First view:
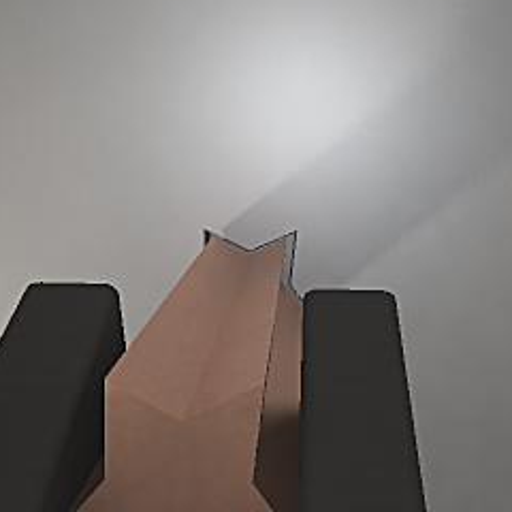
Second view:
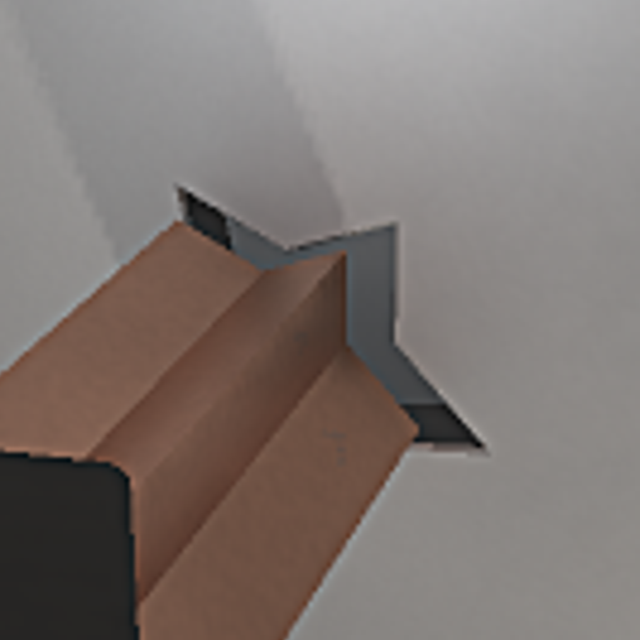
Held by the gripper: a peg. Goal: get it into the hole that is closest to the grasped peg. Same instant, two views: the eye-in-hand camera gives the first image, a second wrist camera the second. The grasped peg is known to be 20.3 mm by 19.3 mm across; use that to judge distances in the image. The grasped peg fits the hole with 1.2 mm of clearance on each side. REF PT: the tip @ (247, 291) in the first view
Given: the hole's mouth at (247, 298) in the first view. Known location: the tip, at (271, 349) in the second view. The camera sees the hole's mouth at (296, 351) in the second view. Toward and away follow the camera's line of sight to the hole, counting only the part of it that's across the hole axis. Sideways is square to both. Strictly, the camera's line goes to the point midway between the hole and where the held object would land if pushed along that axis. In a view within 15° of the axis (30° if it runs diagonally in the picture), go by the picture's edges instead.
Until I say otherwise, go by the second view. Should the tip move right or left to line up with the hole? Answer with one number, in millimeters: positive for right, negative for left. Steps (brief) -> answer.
Tip at (271, 349), hole at (296, 351)
Gap along the axis ≈ 1.1 mm
Pushed straight in, it lands at (278, 341)
Its miss has a component of 19.9 px left
Scale that way ≈ 15.49 px/mm
Offset = 19.9 / 15.49 = 1.3 mm
Final answer: 1.3
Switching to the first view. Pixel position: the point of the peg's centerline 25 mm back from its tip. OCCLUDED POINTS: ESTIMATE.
(229, 348)
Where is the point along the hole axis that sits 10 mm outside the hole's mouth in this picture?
(241, 318)
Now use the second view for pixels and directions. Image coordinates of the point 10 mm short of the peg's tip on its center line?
(200, 431)
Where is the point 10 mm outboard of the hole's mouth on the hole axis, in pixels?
(228, 433)
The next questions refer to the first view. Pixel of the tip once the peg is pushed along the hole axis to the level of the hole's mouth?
(248, 290)
